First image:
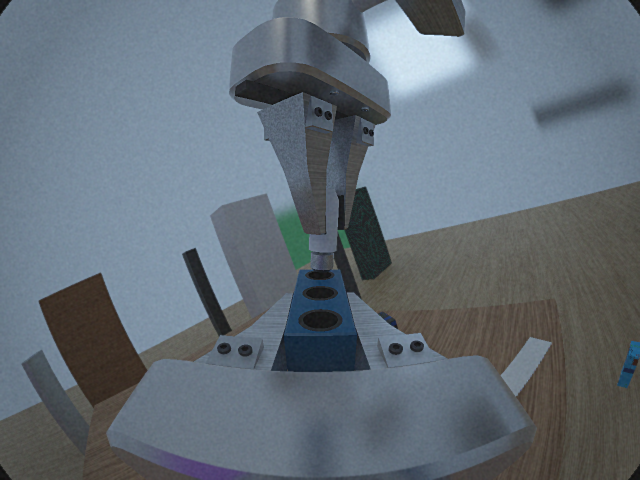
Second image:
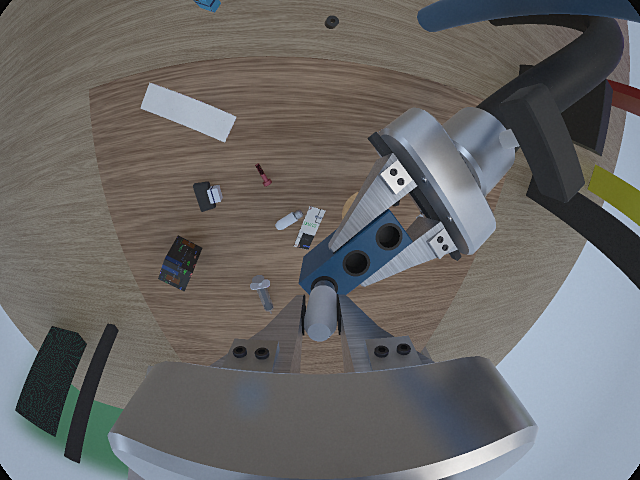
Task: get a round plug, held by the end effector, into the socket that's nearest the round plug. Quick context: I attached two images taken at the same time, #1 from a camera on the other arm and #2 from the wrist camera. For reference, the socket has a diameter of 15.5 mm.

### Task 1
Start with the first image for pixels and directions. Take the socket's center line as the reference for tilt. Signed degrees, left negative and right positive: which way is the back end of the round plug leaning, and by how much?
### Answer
+3°
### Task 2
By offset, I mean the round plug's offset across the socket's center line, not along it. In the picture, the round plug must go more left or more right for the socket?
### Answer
More left
